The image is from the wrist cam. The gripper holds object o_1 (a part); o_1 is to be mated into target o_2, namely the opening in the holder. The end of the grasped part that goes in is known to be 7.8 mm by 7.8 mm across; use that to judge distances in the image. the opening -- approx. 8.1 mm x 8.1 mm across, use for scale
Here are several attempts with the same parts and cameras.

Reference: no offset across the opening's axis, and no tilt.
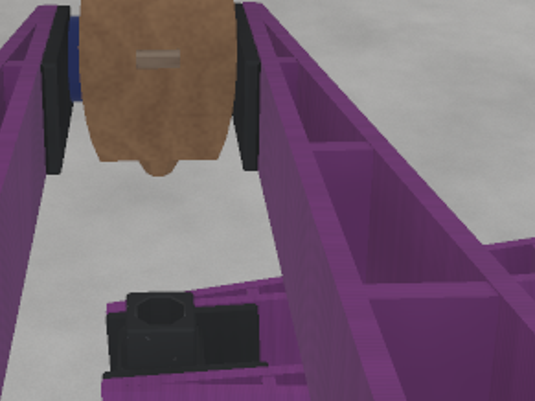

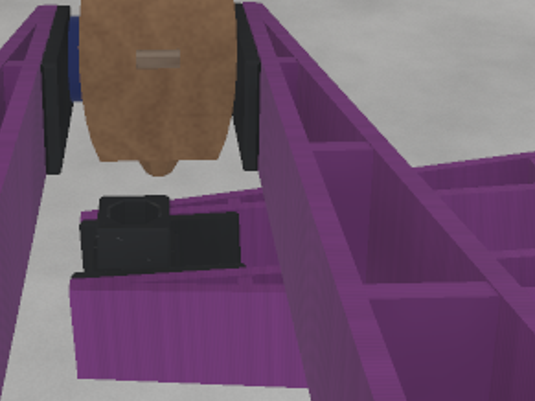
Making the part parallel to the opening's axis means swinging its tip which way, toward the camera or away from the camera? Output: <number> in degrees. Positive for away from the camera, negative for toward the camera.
0
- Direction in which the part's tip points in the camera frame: [0.00, 0.95, 0.31]

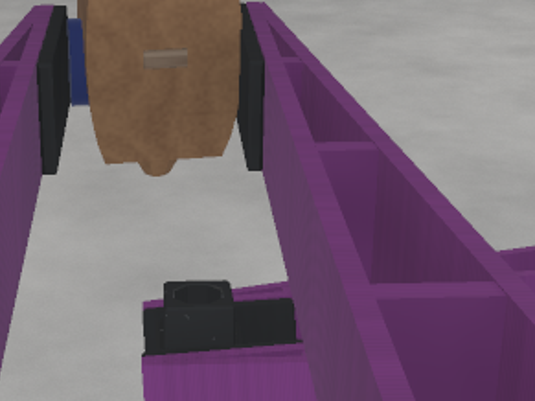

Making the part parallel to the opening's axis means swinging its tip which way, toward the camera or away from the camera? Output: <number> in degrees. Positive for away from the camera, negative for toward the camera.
-10
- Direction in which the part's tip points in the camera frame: [0.00, 0.95, 0.31]

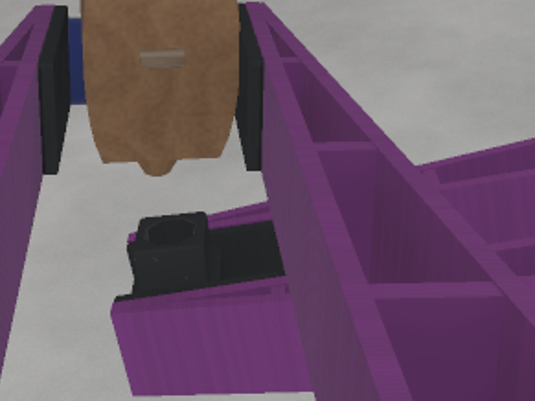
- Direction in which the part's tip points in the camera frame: [0.00, 0.95, 0.31]

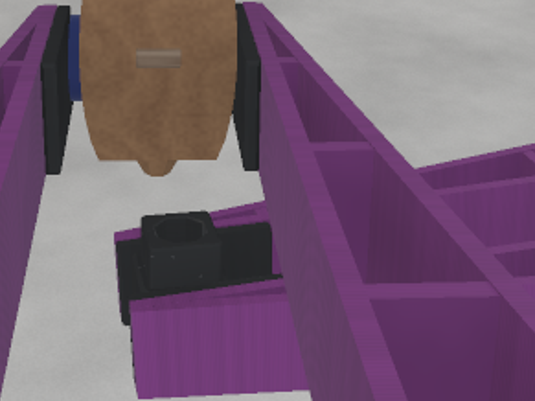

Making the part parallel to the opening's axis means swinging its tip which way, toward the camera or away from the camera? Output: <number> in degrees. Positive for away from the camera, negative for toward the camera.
0
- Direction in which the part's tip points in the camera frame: [-0.01, 0.95, 0.30]

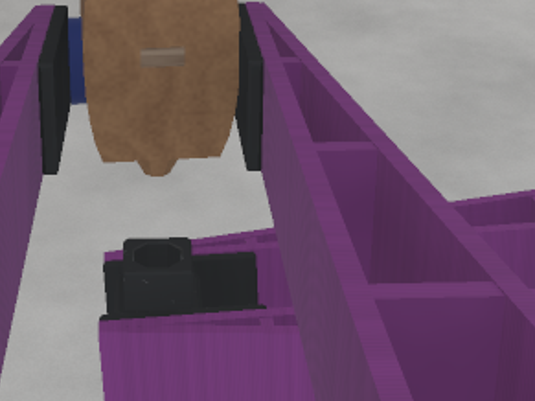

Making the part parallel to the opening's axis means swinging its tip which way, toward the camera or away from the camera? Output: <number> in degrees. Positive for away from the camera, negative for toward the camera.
0
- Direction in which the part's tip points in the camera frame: [0.00, 0.96, 0.29]
